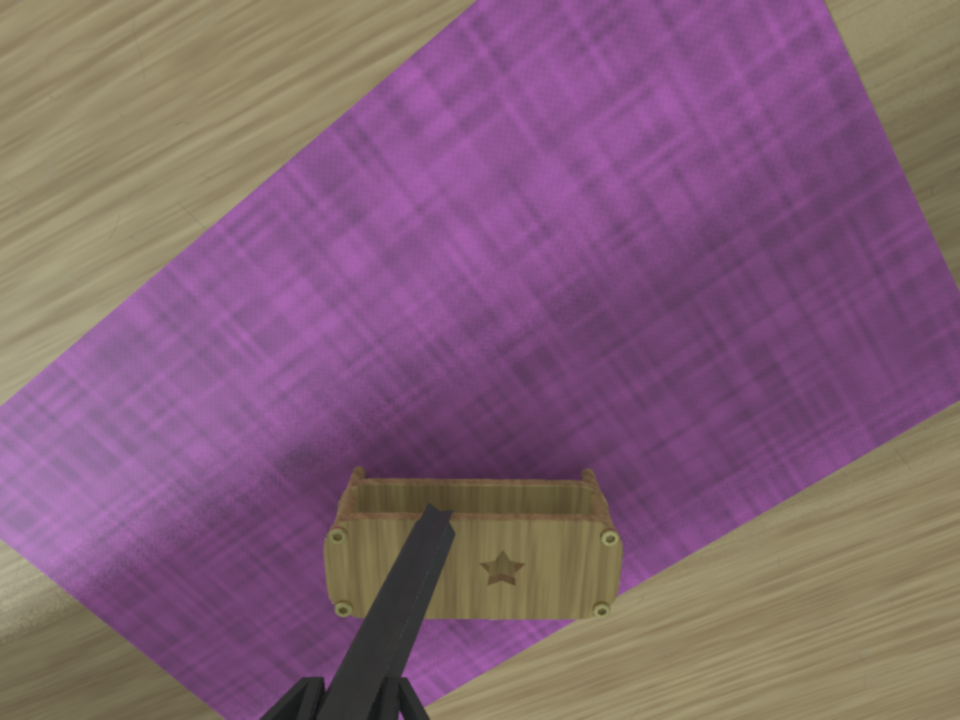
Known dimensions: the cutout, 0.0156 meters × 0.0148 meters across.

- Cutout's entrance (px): [502, 569]
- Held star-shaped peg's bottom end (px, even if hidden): [437, 520]
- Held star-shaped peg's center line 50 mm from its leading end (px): [388, 628]
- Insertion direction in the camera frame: [-0.01, -0.34, 0.94]
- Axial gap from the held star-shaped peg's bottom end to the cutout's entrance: 5.1 mm
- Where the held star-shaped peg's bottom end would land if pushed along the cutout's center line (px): [438, 511]
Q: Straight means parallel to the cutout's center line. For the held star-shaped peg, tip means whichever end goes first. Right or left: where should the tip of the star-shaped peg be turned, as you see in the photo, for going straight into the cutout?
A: left
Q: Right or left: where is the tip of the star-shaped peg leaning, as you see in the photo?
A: right
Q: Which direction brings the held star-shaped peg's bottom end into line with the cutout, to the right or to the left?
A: Right
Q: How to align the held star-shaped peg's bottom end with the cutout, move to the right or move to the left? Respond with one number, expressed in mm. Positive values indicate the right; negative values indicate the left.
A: 20.7
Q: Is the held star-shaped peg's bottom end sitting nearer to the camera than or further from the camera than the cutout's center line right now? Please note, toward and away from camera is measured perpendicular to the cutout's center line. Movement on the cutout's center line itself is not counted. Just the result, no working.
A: Nearer
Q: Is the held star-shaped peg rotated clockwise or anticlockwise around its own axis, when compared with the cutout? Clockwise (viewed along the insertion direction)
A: Anticlockwise
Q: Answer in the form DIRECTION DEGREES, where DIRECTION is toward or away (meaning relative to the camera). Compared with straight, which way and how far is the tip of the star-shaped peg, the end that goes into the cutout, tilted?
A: away 6
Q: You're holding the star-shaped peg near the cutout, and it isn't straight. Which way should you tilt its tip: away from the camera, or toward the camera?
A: toward
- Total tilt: 12°
